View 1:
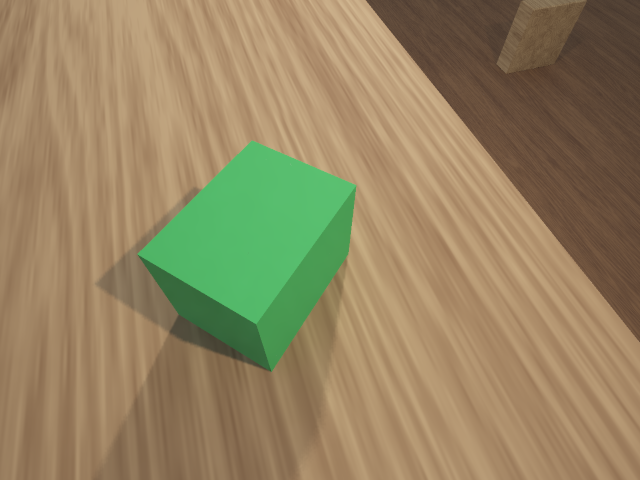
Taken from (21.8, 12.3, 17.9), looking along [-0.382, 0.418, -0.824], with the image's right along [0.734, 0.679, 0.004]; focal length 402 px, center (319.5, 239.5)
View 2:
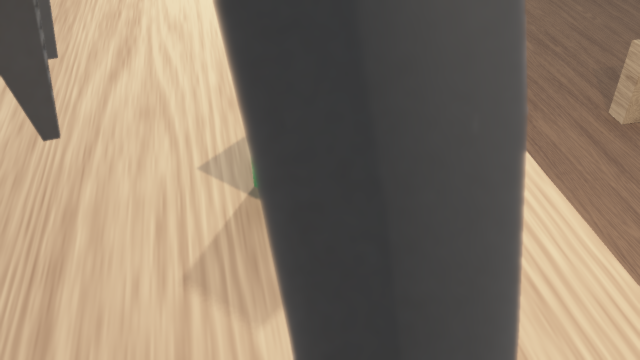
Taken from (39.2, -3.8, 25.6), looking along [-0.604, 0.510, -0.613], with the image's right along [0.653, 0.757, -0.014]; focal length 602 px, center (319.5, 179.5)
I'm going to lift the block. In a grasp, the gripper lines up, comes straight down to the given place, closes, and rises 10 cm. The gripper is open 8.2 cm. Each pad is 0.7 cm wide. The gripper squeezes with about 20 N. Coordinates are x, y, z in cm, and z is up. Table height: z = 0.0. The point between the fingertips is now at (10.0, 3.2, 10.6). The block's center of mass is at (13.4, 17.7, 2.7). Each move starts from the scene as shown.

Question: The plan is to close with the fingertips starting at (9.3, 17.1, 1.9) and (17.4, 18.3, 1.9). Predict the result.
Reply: It's held firmly, and lifts cleanly.

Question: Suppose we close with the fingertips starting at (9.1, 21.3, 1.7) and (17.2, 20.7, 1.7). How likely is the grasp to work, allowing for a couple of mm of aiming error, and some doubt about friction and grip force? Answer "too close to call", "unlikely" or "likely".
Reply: too close to call

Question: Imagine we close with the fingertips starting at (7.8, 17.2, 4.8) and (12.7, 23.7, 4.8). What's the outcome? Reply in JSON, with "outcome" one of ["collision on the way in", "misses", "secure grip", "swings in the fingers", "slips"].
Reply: {"outcome": "slips"}

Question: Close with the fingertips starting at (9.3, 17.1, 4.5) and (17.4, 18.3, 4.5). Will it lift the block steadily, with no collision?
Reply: Yes.

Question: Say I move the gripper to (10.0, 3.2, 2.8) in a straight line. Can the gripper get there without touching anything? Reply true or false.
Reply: true

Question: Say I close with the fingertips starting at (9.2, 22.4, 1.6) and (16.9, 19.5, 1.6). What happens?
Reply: It slips out as the fingers close.

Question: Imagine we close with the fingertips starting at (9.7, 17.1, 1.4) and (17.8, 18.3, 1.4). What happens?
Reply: It's held firmly, and lifts cleanly.

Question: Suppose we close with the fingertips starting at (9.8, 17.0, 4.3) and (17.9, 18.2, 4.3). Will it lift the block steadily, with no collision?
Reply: Yes

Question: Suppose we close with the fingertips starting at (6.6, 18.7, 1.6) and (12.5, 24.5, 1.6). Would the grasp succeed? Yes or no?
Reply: No

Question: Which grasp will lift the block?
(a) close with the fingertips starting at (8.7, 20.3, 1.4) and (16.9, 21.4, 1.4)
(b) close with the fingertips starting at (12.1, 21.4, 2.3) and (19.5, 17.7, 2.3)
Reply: (a)

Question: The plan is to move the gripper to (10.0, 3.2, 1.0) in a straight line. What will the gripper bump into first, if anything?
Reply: Nothing

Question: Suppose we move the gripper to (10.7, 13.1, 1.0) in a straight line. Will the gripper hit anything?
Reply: No.

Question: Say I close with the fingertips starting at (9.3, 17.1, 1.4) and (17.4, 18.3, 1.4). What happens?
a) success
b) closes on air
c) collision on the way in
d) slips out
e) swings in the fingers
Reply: a
